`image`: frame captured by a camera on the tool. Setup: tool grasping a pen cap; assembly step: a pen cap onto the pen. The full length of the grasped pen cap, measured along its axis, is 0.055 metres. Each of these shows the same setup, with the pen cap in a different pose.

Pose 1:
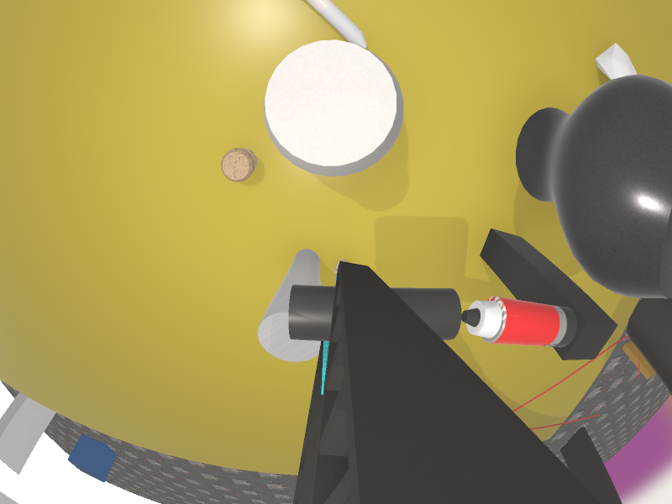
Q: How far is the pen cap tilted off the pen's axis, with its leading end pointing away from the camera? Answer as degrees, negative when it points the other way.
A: -5

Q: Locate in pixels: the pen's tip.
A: [464, 316]

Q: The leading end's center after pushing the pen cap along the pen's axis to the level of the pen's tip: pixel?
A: [464, 315]

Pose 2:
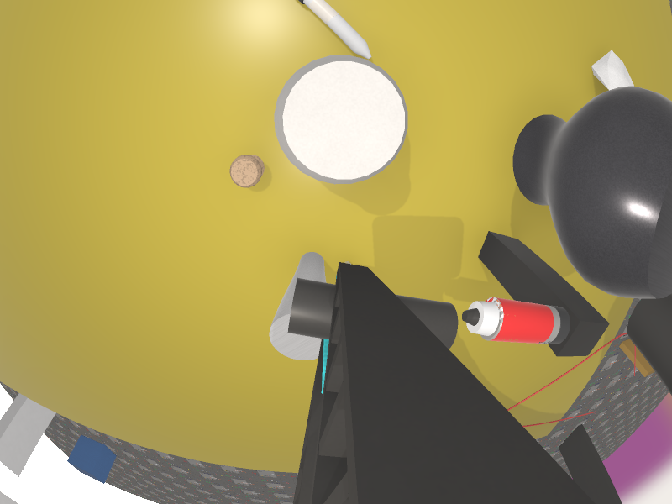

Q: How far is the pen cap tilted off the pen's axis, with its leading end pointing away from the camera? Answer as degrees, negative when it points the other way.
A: 0

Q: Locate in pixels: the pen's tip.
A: [464, 315]

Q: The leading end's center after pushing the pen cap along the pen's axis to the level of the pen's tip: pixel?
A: [467, 330]

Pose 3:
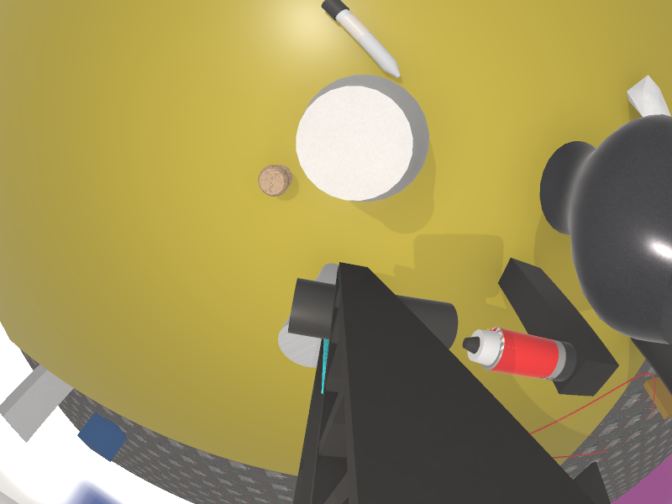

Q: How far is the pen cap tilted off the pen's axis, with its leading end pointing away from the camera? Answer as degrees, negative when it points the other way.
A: +6

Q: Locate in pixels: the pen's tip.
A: [465, 342]

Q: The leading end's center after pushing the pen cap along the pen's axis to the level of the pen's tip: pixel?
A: [472, 334]

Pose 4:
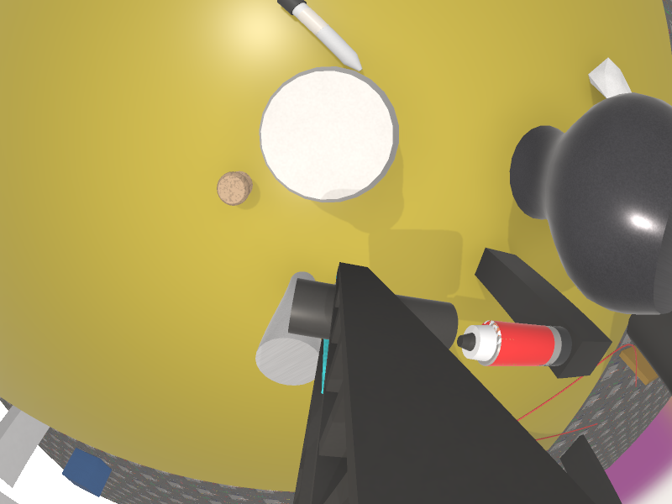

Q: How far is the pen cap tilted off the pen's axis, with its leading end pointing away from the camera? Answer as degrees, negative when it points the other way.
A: 0

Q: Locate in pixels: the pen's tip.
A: [459, 341]

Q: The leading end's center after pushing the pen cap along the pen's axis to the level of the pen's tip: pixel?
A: [459, 328]

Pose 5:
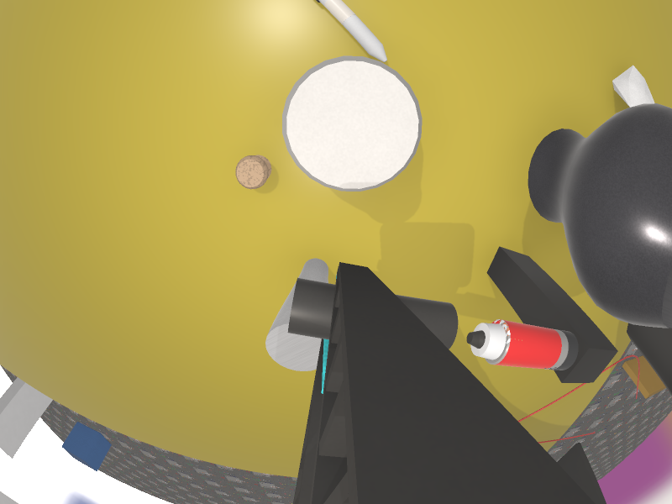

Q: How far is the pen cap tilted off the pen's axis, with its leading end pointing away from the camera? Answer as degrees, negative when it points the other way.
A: +1

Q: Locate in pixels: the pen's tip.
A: [469, 337]

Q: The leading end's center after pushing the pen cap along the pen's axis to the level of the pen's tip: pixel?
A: [467, 331]
